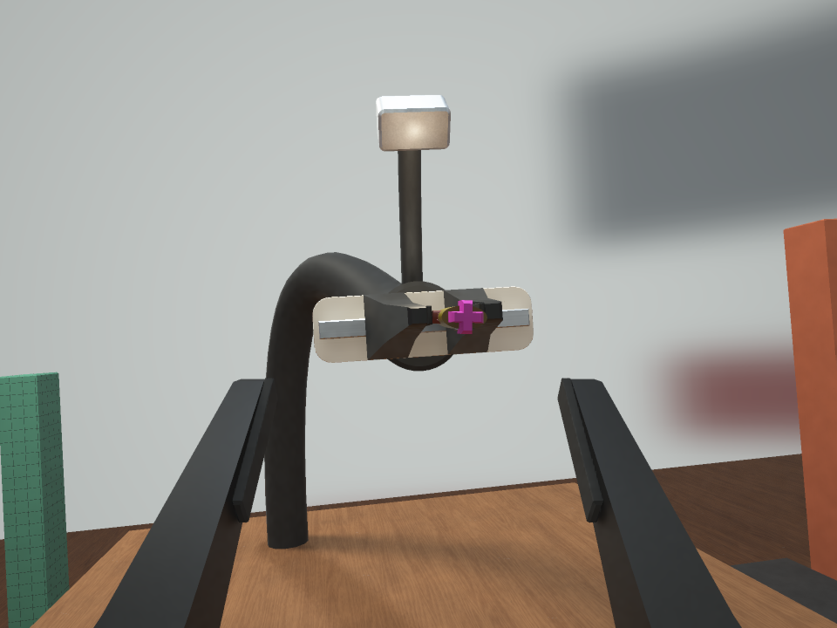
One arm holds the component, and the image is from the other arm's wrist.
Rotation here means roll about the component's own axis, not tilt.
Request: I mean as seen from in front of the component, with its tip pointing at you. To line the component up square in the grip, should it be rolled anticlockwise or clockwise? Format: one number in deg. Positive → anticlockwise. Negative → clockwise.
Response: 4.8
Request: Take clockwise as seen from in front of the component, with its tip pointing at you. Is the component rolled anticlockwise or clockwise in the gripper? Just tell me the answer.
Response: Clockwise
